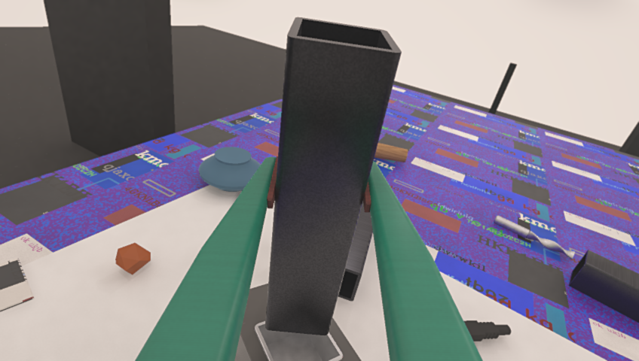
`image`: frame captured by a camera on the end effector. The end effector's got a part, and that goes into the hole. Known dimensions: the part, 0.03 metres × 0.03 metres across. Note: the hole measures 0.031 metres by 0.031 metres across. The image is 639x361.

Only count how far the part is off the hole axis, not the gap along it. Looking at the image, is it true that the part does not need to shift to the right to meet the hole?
No
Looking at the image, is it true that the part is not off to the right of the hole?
Yes
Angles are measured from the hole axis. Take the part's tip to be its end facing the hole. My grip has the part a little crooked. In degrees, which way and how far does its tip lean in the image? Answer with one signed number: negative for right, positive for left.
-2°
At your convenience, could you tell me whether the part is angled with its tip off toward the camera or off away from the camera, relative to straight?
Away
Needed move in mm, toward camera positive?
7.7 mm
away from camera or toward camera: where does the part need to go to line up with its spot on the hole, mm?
toward camera, 7.7 mm
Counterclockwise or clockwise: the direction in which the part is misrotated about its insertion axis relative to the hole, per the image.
clockwise
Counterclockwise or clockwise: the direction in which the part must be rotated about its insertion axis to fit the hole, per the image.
counterclockwise
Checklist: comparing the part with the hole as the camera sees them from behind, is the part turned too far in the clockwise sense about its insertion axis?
Yes
